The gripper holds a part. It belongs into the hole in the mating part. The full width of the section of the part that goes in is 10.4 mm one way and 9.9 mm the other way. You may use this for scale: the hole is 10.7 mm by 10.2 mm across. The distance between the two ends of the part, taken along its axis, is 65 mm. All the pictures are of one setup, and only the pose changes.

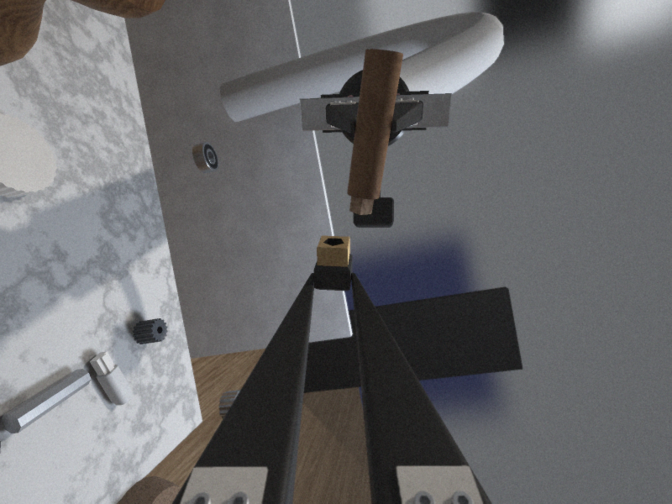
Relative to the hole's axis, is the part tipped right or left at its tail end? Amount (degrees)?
right, 6°
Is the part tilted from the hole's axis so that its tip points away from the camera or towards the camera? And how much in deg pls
0°
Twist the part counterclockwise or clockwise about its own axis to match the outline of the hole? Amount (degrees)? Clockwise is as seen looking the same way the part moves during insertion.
0°
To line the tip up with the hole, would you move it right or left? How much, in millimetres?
left, 12.7 mm
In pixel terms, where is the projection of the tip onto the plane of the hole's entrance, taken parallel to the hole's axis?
(359, 246)
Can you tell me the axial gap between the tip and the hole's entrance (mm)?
17.7 mm

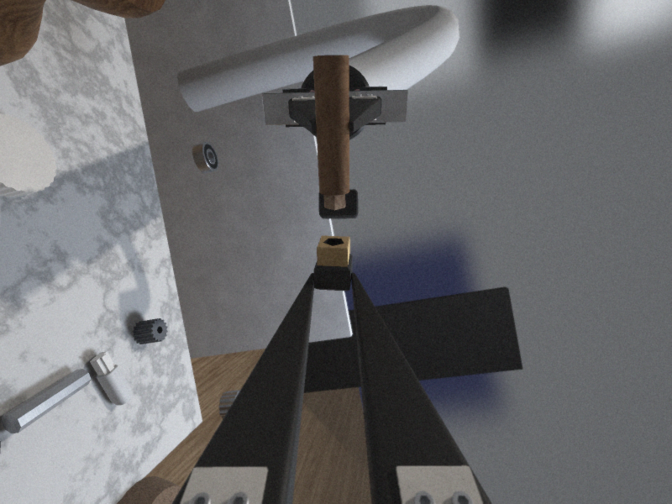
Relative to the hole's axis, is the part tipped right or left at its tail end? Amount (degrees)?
left, 1°
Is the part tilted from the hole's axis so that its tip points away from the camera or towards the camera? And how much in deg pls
away, 2°
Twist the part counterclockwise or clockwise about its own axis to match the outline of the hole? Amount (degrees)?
clockwise, 6°
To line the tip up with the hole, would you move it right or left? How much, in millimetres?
left, 0.5 mm
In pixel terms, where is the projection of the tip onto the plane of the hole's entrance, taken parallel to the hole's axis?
(335, 238)
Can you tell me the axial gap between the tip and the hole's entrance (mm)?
17.0 mm

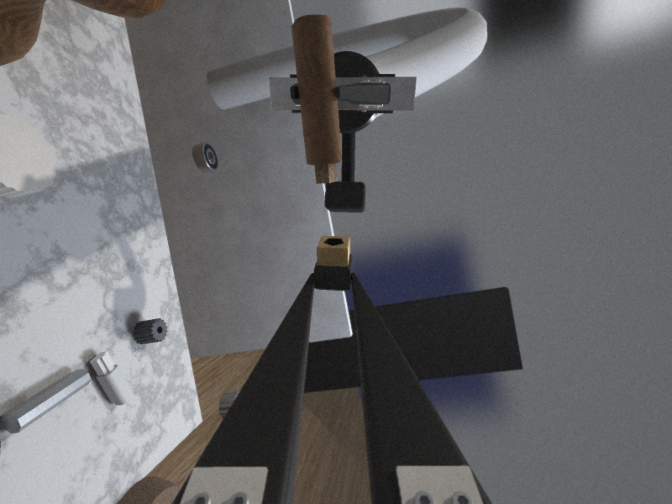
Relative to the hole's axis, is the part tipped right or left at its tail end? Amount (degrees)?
left, 5°
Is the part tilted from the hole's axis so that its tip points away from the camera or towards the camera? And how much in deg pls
towards, 6°
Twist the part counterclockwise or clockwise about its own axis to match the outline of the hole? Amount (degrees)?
clockwise, 25°
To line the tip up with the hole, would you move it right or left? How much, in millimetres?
right, 3.7 mm
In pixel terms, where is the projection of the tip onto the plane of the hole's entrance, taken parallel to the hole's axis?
(326, 240)
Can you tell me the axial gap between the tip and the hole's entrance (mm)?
30.0 mm

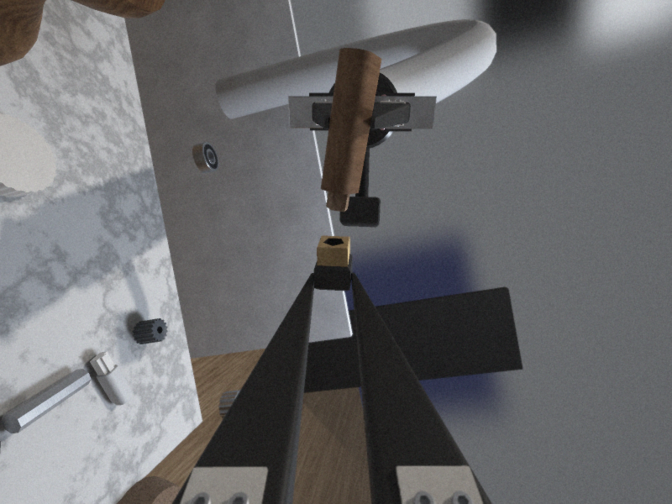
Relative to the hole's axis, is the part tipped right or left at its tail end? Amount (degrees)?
right, 9°
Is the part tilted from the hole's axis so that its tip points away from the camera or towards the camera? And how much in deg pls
towards, 5°
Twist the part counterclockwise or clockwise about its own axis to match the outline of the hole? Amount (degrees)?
counterclockwise, 26°
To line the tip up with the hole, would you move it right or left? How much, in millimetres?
left, 1.5 mm
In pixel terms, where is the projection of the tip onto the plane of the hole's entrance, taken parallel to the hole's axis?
(336, 244)
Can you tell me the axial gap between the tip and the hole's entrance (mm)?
18.5 mm

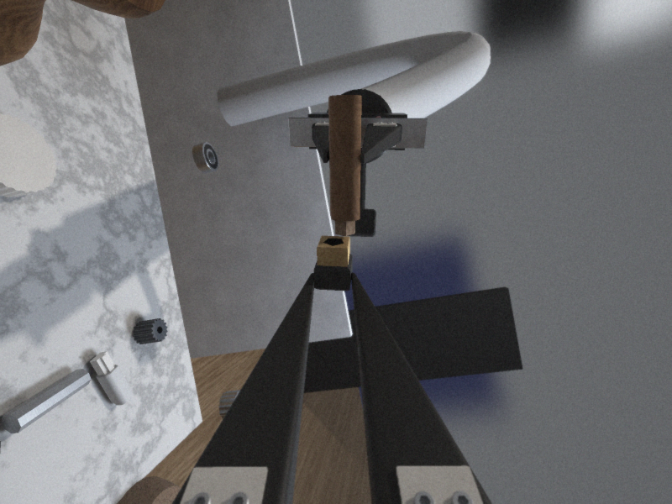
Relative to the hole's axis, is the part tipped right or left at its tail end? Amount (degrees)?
left, 1°
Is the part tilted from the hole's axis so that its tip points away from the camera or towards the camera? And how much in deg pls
towards, 5°
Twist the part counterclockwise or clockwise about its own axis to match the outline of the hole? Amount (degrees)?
clockwise, 11°
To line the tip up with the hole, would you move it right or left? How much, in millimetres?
left, 5.5 mm
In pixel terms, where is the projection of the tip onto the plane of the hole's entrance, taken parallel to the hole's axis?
(344, 237)
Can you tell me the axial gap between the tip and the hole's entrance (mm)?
2.2 mm

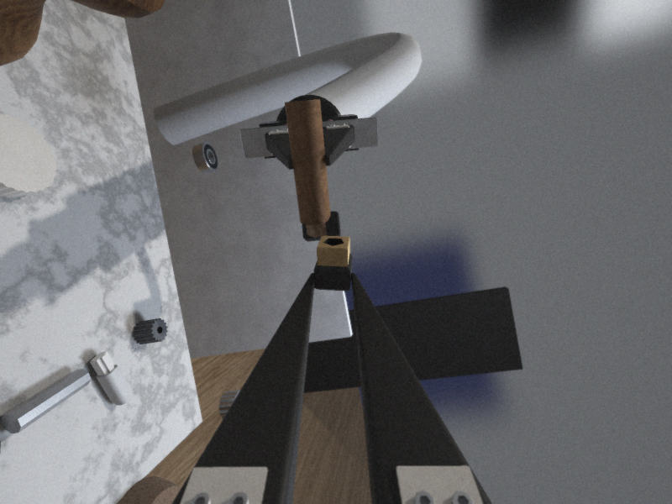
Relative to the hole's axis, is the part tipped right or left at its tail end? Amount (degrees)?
left, 5°
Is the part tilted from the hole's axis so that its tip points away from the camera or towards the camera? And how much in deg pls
towards, 1°
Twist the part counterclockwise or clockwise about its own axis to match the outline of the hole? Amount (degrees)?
counterclockwise, 3°
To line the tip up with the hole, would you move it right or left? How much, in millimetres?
right, 8.5 mm
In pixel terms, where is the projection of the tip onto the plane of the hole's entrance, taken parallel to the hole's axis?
(317, 235)
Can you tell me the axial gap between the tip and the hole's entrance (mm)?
0.6 mm

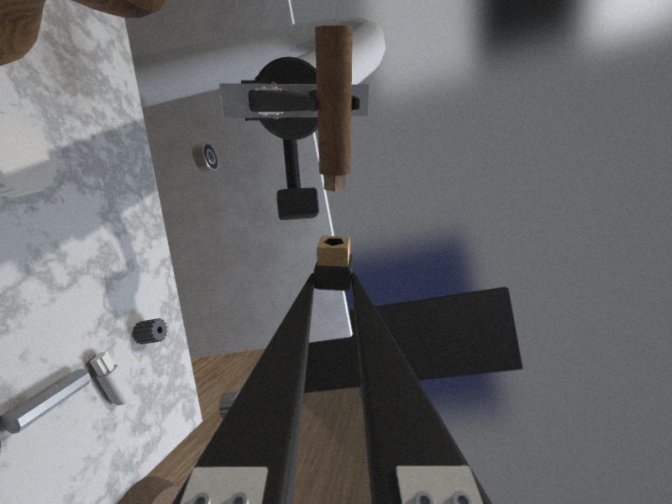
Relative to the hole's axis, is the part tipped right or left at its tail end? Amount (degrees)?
0°
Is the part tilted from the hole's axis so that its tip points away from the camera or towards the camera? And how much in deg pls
away, 3°
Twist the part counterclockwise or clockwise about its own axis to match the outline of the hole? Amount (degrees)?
clockwise, 8°
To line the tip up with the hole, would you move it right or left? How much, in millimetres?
left, 0.4 mm
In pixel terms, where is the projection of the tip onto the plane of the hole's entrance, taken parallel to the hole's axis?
(334, 239)
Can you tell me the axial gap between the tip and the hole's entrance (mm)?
26.4 mm

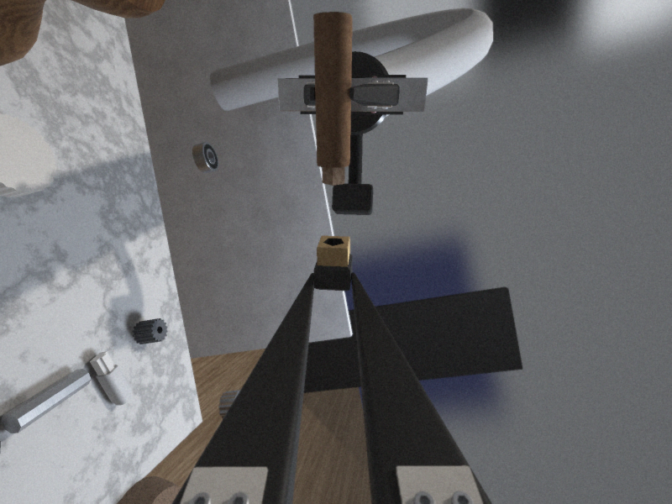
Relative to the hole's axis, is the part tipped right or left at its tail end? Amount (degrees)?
0°
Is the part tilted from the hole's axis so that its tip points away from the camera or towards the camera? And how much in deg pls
0°
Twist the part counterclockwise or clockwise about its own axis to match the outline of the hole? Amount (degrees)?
0°
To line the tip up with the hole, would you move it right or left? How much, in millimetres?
0.0 mm
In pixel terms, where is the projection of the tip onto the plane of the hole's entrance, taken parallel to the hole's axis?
(333, 241)
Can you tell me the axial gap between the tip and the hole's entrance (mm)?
29.9 mm
